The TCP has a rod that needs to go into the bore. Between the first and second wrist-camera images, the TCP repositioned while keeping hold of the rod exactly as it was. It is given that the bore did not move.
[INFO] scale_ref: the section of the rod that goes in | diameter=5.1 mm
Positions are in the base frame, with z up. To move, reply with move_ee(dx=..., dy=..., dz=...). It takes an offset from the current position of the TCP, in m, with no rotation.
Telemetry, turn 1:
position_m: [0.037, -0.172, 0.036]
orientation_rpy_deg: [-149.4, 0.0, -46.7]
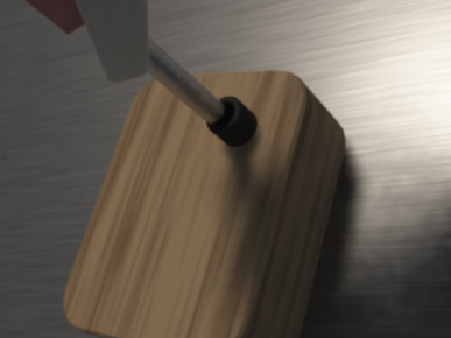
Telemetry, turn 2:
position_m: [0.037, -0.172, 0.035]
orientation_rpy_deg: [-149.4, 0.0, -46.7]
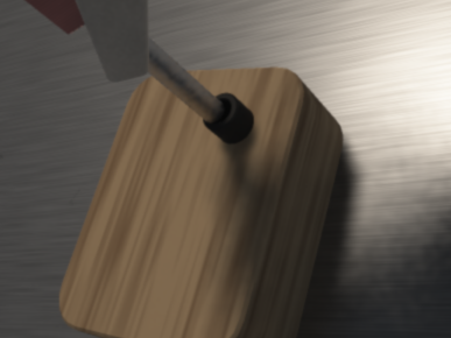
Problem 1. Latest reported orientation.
[-149.4, 0.0, -46.7]

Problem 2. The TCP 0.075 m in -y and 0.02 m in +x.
move_ee(dx=0.020, dy=-0.075, dz=0.000)
